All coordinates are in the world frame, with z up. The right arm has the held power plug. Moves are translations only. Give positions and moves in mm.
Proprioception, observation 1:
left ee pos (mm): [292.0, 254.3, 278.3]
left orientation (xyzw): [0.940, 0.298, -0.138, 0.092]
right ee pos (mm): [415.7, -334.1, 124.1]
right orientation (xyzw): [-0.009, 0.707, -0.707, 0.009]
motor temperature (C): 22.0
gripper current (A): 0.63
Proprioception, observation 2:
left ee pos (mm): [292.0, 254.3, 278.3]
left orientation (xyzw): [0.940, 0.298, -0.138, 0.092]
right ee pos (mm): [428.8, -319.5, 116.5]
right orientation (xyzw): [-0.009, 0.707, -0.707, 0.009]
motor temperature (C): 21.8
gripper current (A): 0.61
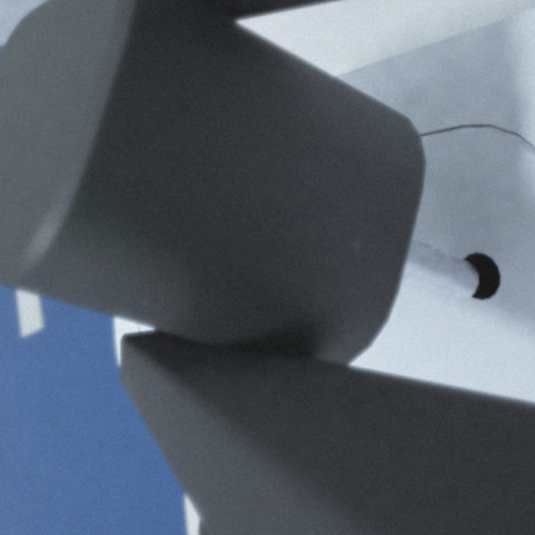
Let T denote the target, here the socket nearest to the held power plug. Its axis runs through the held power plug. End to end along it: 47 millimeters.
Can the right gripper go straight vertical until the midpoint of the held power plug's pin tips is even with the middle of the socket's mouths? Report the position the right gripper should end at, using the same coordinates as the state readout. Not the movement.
[428.8, -319.5, 115.3]
